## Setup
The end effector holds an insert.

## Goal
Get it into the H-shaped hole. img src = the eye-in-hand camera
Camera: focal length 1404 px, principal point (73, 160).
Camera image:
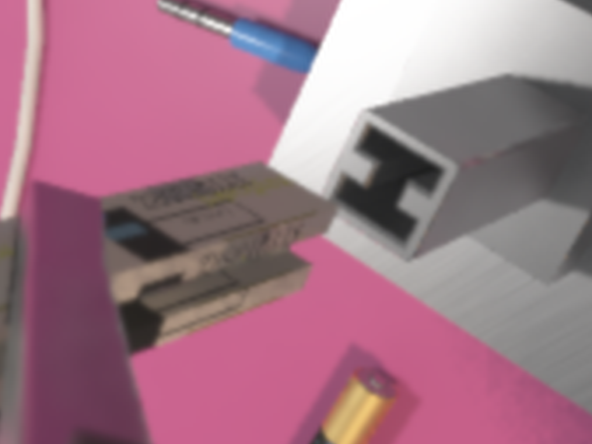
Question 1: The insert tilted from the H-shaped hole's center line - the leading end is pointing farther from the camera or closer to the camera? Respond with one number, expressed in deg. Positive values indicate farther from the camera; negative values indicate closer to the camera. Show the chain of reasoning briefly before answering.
If it were straight, the insert would be seen about 31° from end-on
It's seen about 30° from end-on
Its rear end leans 31 - 30 = 1° closer to the camera, so its leading end points farther from the camera
=> +1
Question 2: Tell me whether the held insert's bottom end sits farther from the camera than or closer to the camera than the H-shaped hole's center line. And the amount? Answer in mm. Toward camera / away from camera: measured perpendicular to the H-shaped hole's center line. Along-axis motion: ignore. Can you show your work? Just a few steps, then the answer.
Leading end at (283, 224), H-shaped hole at (386, 185)
Gap along the axis ≈ 35.4 mm
Pushed straight in, it lands at (375, 191)
Its miss has a component of 12.2 px farther from the camera
Scale that way ≈ 4.78 px/mm
Offset = 12.2 / 4.78 = 2.6 mm
=> farther, 2.6 mm
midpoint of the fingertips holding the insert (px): (33, 290)
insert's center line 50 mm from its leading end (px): (115, 275)
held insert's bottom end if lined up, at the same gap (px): (294, 217)
